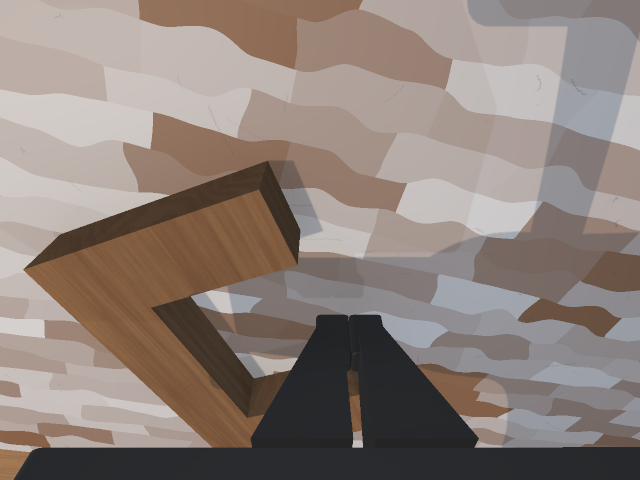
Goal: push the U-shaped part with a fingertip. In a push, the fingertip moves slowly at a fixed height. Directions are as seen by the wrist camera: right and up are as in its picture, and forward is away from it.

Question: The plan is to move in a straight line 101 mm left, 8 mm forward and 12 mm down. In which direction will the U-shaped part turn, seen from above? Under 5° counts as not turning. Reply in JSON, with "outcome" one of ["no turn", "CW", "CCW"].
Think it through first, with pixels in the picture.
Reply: The push goes from (348, 323) to (81, 349).
In the picture, it goes mostly left.
The center of mass is at (221, 347).
The push's line passes above the center of mass.
Pushing left, above the center of mass, turns it counterclockwise.
Answer: {"outcome": "CCW"}

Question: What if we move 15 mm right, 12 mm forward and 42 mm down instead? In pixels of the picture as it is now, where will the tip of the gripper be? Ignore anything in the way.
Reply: (384, 424)

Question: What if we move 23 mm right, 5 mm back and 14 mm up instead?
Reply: (414, 285)
